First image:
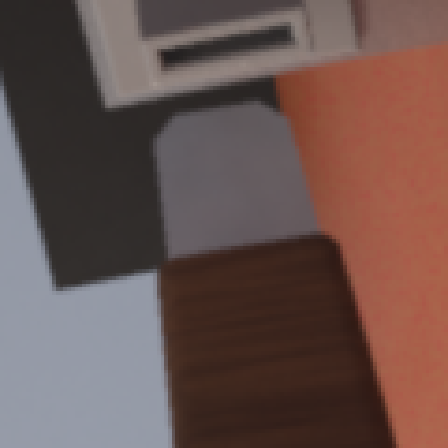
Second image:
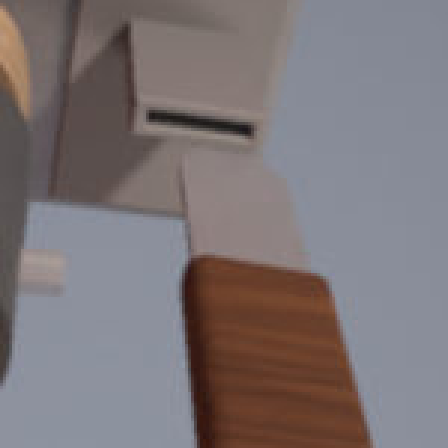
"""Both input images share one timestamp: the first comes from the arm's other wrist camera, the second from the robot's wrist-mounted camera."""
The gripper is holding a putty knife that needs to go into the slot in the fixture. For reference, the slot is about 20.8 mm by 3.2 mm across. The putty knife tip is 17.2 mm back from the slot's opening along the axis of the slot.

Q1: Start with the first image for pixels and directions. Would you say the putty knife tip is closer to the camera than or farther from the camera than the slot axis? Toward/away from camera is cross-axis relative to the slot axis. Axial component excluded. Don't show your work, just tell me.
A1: Farther
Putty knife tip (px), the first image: (216, 110)
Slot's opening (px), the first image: (228, 46)
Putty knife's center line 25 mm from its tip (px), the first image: (233, 191)
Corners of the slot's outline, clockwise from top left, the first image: (161, 50), (291, 24), (295, 42), (165, 68)
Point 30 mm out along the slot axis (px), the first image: (249, 130)
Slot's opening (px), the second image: (198, 125)
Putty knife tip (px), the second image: (228, 156)
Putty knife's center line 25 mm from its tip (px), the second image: (241, 221)
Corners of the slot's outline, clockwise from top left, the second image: (147, 110), (251, 126), (248, 140), (145, 125)
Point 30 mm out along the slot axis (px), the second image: (210, 195)
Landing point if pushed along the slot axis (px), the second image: (220, 118)
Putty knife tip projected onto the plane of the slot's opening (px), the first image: (206, 63)
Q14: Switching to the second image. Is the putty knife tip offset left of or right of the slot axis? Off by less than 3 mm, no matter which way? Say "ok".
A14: Right
